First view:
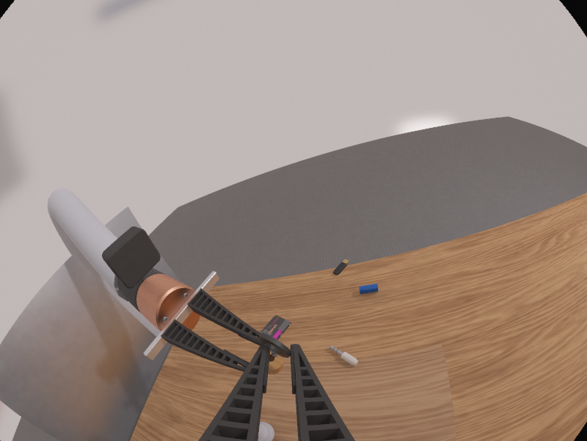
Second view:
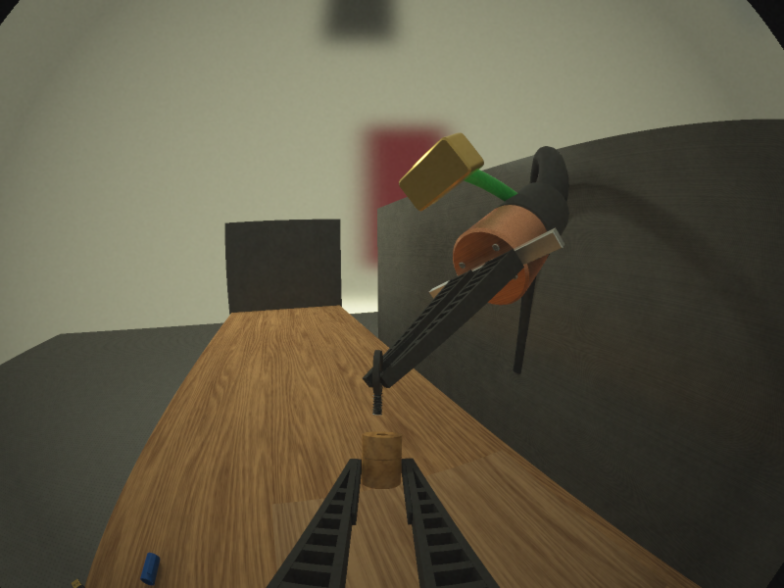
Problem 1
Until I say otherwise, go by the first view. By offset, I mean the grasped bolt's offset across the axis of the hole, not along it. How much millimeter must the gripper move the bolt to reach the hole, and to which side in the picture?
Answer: 3.1 mm to the left

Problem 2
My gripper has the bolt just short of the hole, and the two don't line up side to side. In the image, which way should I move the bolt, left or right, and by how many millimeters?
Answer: Left, 3.1 mm

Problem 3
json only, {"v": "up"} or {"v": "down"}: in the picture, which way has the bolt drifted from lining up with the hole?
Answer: {"v": "up"}

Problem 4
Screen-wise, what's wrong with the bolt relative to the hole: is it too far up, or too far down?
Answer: It's too far up on the screen.

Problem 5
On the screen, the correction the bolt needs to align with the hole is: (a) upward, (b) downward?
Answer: (b) downward
